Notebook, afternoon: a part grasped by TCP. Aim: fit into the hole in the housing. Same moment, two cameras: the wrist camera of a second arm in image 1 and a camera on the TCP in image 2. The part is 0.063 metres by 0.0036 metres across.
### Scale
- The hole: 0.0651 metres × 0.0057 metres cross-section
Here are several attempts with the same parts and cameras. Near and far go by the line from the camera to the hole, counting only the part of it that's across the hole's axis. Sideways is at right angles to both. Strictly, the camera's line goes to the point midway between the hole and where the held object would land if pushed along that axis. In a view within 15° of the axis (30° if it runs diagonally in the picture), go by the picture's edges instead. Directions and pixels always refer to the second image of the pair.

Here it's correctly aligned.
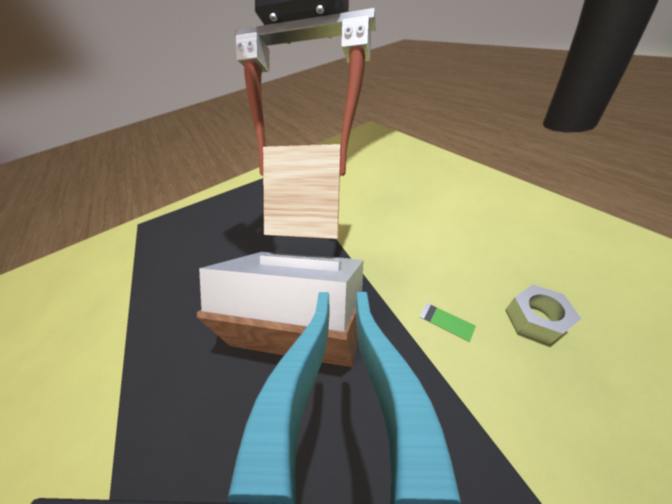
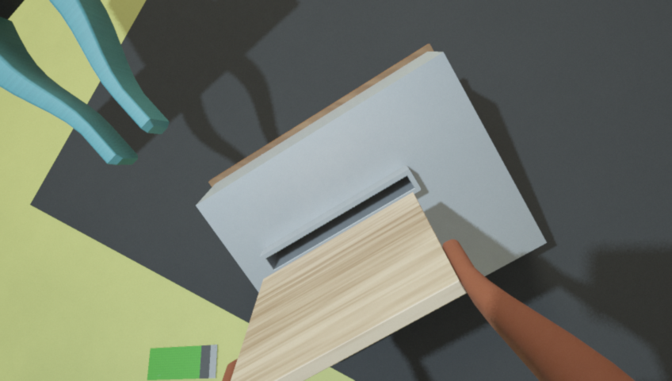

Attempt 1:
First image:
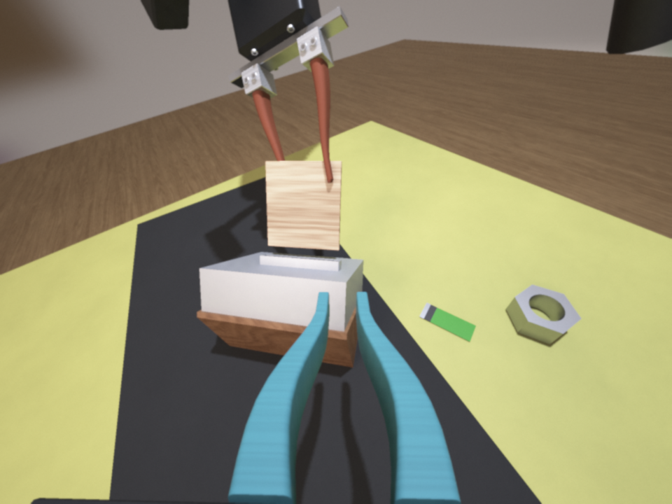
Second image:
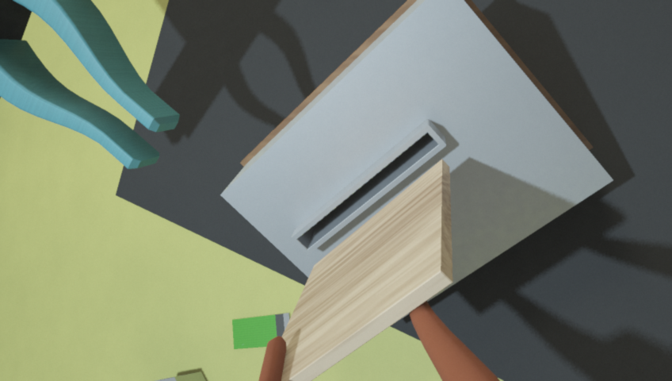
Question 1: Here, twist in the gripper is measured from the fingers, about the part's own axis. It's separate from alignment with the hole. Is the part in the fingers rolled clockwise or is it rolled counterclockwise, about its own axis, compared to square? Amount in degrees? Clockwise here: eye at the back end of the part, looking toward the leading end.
Counterclockwise, 13°
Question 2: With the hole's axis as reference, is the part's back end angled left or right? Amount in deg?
Left, 3°
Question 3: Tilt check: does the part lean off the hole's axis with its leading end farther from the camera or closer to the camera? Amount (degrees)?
Farther, 2°
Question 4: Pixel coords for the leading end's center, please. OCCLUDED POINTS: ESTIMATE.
[377, 219]
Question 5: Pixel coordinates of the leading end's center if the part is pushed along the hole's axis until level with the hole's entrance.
[378, 209]
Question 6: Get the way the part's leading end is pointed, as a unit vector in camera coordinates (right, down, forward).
[0.19, -0.38, 0.91]

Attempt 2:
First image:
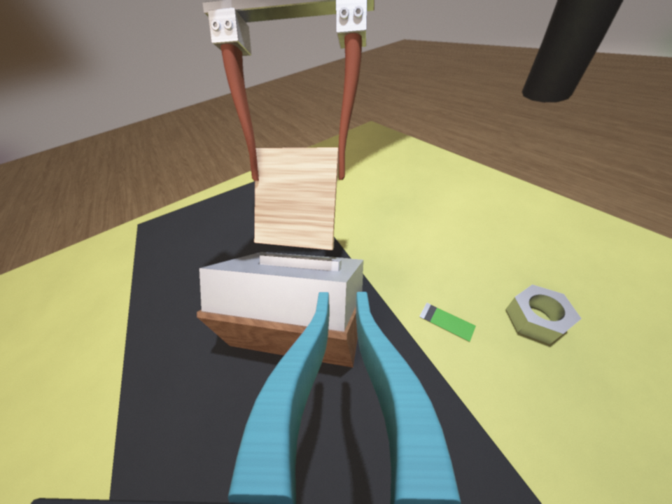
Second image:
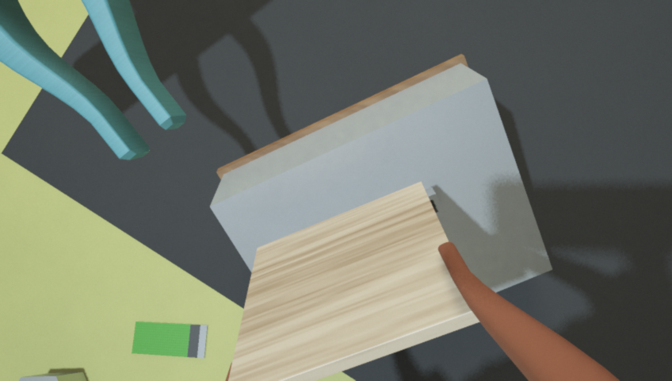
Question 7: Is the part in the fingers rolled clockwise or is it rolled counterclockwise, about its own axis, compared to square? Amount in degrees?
Clockwise, 8°
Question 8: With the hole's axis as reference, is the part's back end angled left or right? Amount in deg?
Left, 1°
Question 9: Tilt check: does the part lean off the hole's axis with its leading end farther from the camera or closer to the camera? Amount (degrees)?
Closer, 1°
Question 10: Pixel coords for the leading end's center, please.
[339, 219]
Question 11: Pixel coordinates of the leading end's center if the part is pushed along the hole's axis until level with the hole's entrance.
[337, 205]
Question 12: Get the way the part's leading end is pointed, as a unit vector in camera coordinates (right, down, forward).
[-0.03, -0.41, 0.91]

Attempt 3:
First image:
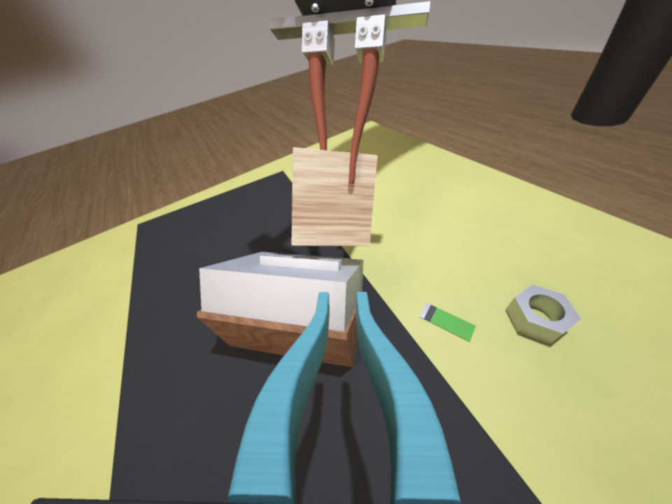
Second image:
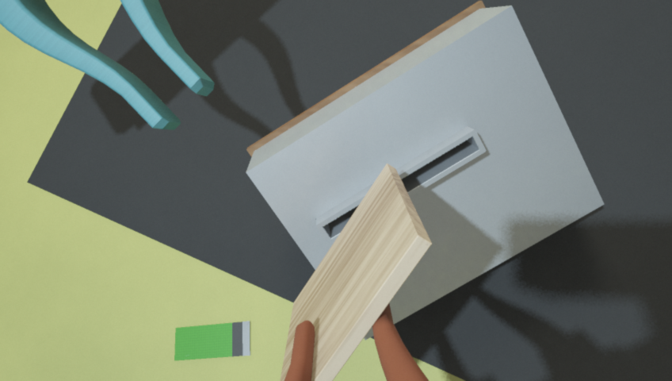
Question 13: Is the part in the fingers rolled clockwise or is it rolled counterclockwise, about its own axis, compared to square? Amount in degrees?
Counterclockwise, 26°
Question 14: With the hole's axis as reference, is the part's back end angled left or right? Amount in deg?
Left, 3°
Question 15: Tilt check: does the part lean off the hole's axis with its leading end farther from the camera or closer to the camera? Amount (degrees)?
Farther, 4°
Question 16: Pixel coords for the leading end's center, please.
[342, 238]
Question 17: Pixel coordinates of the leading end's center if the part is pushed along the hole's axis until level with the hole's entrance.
[340, 225]
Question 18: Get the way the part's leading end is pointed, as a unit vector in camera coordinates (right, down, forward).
[0.00, -0.27, 0.96]
